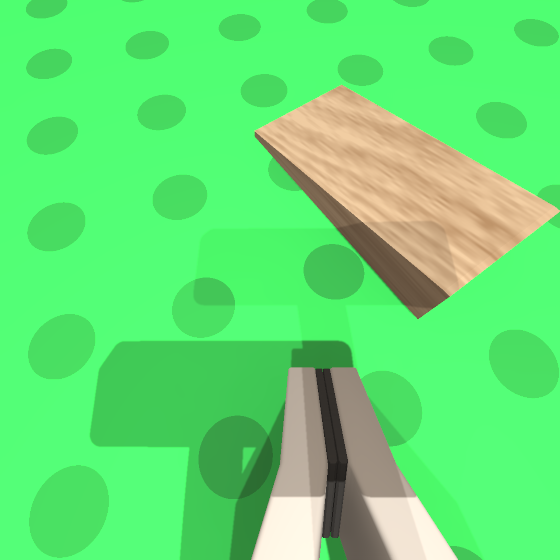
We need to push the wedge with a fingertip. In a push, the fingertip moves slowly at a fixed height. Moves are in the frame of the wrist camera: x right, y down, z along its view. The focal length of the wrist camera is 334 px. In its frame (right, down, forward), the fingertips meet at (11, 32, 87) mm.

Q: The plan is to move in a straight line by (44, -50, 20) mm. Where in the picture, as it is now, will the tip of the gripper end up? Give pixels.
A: (450, 224)

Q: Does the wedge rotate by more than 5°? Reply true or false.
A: true

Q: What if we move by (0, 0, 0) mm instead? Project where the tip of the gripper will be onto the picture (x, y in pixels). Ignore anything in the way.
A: (320, 404)
